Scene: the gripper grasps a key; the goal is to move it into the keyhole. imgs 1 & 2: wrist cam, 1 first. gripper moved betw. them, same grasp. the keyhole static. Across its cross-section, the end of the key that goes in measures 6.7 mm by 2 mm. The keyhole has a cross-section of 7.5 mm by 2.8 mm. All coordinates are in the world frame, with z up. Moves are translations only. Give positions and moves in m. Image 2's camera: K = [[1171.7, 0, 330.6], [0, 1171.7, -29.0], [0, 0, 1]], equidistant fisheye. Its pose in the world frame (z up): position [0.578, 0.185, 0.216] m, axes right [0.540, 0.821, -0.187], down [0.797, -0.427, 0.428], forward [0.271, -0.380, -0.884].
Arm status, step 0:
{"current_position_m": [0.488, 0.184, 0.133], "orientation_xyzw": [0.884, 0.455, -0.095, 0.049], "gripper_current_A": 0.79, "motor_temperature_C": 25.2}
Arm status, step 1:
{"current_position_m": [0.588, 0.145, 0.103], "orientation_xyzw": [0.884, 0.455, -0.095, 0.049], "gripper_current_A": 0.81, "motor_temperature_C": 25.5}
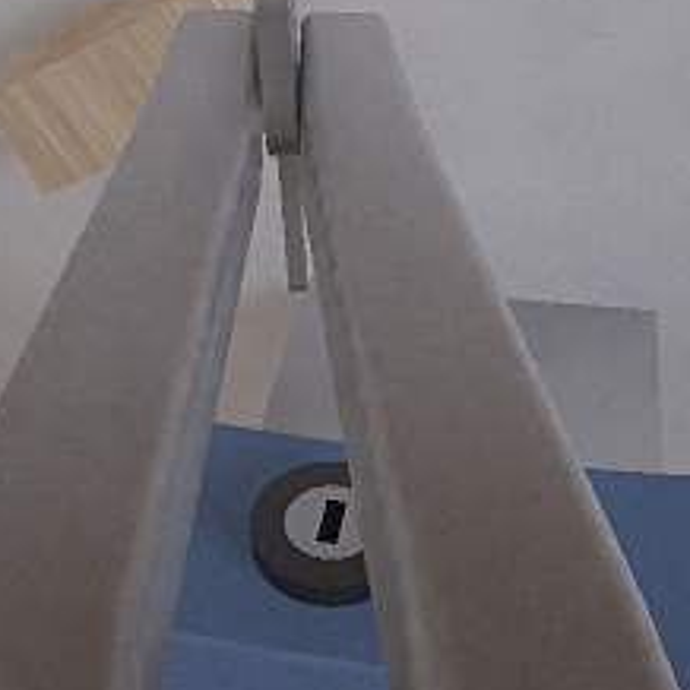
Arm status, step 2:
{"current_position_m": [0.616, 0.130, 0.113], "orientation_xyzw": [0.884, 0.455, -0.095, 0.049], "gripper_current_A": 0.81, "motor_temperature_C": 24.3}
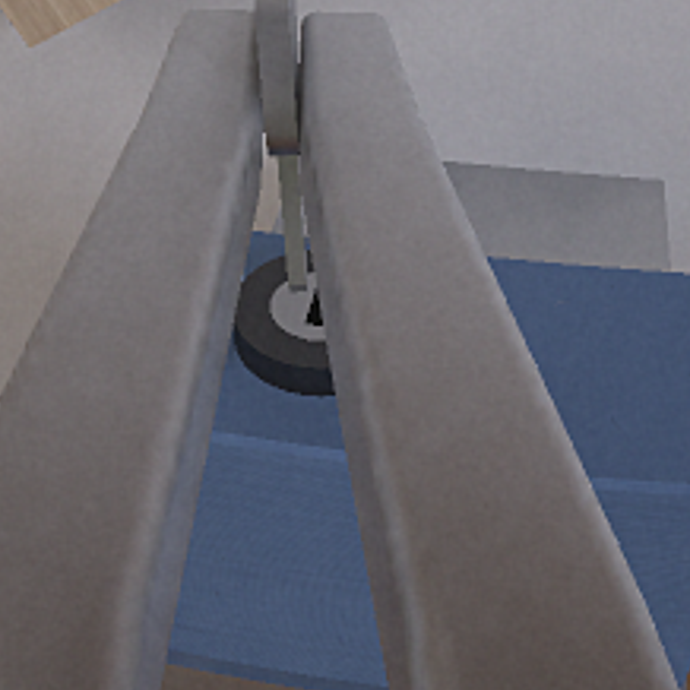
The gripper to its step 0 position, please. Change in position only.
[-0.128, 0.054, 0.020]
